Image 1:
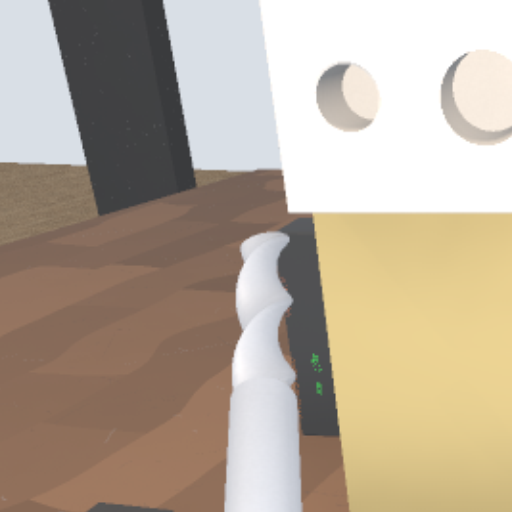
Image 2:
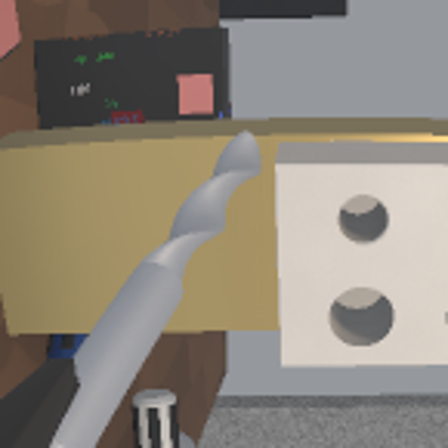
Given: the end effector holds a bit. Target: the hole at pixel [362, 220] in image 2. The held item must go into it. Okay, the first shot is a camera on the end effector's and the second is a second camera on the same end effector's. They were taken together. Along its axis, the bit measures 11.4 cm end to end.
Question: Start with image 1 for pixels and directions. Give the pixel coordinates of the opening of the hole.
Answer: [347, 98]
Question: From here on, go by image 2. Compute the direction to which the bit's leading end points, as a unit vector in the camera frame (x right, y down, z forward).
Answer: [0.23, -0.65, 0.72]
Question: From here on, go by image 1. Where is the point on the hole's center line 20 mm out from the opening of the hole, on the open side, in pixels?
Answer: [326, 107]
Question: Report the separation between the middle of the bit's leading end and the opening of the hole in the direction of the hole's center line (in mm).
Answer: 4 mm
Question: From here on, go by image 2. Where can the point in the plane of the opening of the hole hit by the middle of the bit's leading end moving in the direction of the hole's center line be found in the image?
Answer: [251, 146]
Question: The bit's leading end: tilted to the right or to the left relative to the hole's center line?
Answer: Right
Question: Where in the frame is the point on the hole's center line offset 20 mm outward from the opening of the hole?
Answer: [367, 243]
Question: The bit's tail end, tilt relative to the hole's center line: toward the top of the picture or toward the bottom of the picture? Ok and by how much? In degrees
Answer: Down, 13 degrees
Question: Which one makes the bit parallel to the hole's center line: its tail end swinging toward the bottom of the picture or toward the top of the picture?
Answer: Up
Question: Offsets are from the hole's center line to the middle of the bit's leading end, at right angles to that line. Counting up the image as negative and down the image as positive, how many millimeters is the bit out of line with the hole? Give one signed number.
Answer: -21 mm
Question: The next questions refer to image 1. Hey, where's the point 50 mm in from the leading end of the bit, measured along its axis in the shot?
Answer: [264, 361]
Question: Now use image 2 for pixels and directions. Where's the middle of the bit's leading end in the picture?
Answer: [250, 149]
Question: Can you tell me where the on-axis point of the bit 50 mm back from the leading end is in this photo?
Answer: [181, 249]
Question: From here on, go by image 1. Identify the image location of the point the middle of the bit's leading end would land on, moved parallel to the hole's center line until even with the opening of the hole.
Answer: [269, 240]
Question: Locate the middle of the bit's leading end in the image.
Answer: [264, 243]
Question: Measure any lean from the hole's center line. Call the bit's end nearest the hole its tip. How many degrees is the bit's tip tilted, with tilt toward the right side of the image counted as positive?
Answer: -13°
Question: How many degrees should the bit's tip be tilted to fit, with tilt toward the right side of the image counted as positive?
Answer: 13°
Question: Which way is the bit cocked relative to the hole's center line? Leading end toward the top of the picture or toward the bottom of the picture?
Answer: Up
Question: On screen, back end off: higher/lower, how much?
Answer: Lower, 14°
